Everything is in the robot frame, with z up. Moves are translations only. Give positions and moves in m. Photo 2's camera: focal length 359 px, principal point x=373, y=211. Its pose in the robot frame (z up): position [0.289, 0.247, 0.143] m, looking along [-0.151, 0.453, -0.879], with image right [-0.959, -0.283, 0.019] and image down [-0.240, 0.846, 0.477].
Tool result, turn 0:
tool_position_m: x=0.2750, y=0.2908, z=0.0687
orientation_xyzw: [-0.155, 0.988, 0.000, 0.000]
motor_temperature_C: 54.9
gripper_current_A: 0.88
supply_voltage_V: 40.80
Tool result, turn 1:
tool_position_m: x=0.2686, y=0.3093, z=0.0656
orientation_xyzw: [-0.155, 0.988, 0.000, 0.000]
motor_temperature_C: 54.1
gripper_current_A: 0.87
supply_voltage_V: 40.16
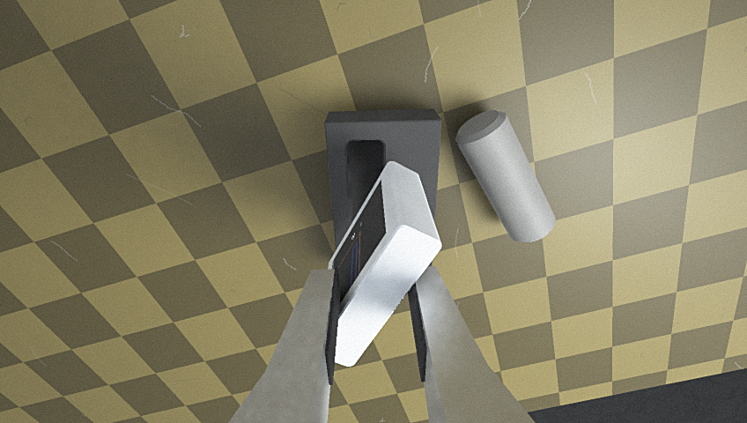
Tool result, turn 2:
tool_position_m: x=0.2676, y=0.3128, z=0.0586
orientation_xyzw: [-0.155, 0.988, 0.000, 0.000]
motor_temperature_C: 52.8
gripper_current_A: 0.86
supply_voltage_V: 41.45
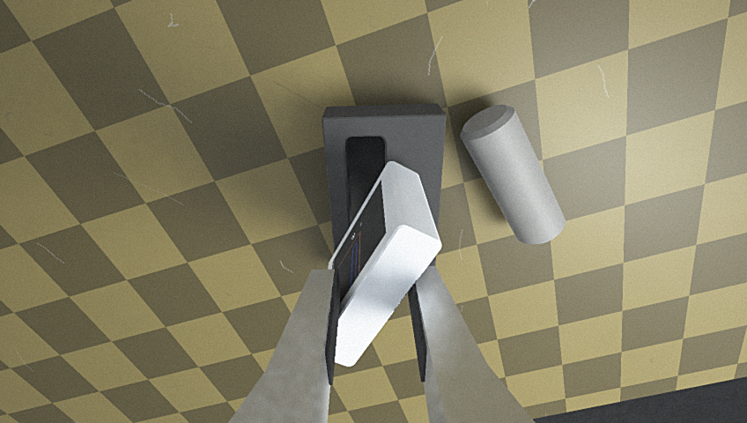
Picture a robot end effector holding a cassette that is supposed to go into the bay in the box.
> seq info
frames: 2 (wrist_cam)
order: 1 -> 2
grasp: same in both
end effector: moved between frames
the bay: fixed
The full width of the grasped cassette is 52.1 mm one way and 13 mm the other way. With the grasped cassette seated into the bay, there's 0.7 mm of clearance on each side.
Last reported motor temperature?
52.8 C
